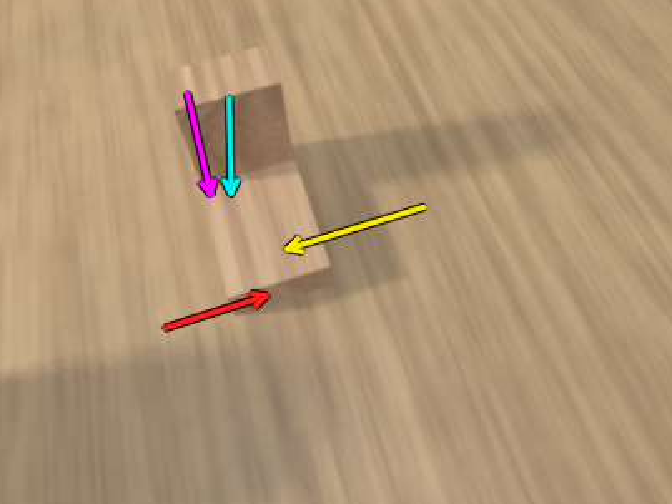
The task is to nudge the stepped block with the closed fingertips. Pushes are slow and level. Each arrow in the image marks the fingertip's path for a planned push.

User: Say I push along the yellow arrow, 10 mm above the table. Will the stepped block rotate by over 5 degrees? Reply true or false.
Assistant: true

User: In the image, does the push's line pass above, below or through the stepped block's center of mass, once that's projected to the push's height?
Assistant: Below it

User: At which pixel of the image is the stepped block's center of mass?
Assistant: (248, 170)

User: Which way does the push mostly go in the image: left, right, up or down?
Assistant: left
